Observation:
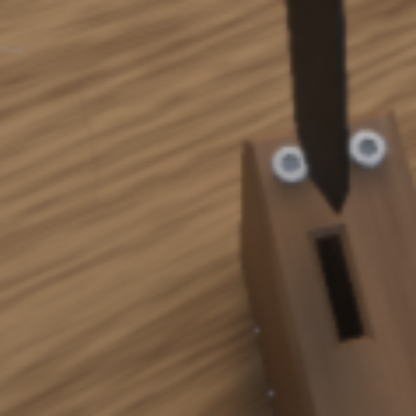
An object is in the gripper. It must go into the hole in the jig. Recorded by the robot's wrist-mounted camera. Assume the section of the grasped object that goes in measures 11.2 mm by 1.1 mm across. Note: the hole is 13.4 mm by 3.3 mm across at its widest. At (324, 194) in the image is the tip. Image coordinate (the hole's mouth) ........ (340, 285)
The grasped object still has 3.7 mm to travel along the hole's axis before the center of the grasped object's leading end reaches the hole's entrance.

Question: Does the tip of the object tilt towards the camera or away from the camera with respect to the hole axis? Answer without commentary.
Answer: Towards
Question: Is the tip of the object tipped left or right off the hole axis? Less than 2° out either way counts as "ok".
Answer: Right
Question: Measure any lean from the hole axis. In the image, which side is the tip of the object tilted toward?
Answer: Right
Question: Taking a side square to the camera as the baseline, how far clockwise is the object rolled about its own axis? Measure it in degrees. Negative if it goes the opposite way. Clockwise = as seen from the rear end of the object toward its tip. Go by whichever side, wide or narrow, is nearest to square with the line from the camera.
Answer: -29
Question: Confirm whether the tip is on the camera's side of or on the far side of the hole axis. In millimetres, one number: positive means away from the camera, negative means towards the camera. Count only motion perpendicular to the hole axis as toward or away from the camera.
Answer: +10
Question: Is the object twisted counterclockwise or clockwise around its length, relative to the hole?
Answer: Counterclockwise
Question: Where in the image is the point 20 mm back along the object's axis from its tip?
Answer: (319, 99)
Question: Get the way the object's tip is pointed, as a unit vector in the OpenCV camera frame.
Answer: [0.08, 0.69, 0.72]
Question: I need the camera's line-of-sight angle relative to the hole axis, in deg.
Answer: 15
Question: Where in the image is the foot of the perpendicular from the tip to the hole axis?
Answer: (342, 277)
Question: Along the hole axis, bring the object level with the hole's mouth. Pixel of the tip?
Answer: (322, 203)
